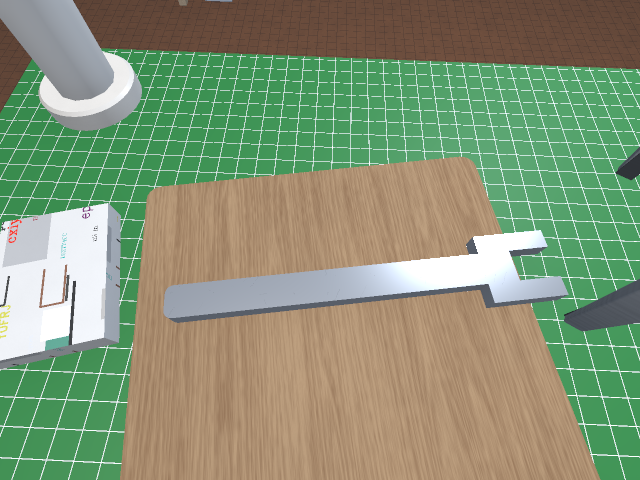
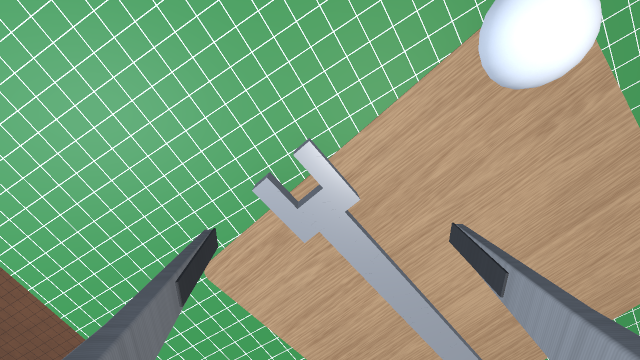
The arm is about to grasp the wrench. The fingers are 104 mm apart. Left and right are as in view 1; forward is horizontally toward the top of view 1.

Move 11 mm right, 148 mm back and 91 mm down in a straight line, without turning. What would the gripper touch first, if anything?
The dome
